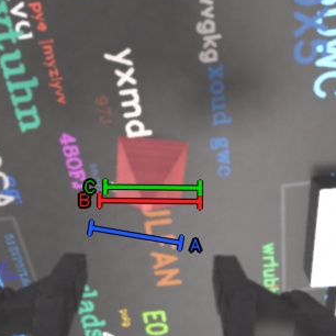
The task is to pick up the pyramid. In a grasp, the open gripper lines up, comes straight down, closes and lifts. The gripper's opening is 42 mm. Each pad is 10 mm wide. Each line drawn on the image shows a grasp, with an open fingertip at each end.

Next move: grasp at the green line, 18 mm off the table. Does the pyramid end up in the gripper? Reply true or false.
true
